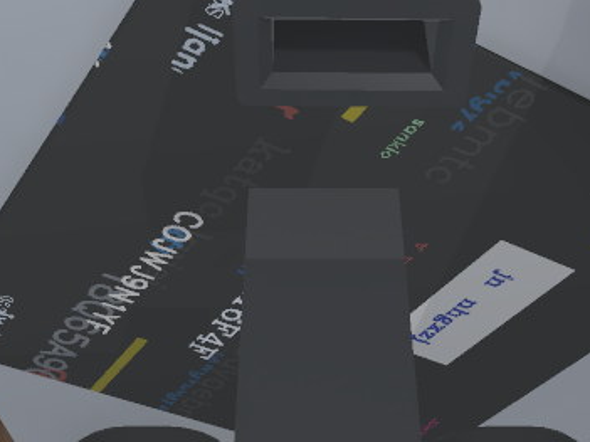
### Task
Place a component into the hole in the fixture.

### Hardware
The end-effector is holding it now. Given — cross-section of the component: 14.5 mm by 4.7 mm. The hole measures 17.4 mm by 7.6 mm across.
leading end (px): [323, 201]
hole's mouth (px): [353, 55]
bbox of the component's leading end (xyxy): [249, 186, 398, 216]
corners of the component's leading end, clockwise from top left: [249, 186], [398, 186], [395, 216], [250, 216]
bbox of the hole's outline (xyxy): [271, 27, 439, 82]
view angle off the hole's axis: 42.5 deg
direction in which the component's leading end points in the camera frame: [0.00, -0.66, 0.75]
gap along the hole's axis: 1.5 cm
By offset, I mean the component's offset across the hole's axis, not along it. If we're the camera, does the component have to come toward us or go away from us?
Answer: toward us
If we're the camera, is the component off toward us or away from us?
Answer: away from us
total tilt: 0.0 deg
